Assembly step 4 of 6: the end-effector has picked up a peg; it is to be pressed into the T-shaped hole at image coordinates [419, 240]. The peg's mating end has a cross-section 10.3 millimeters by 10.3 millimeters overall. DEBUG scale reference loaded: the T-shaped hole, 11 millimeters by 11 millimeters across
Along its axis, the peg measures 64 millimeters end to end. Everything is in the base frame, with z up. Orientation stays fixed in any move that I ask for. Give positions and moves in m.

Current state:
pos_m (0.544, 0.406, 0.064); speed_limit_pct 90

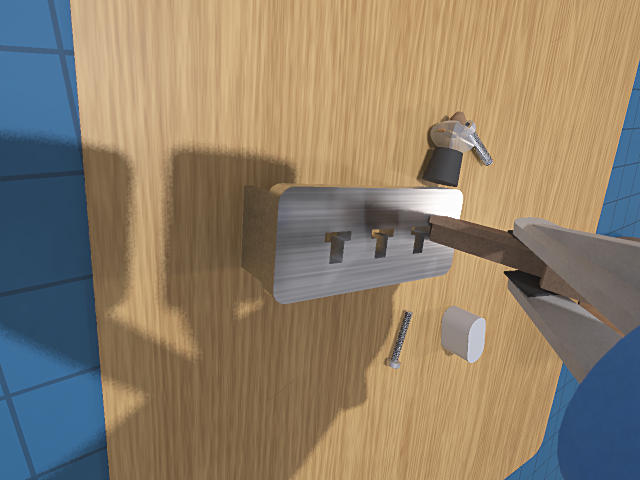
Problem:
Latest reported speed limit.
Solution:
90%

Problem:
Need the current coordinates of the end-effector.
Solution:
(0.544, 0.406, 0.064)

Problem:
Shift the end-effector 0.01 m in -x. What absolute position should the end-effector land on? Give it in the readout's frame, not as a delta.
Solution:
(0.534, 0.406, 0.064)
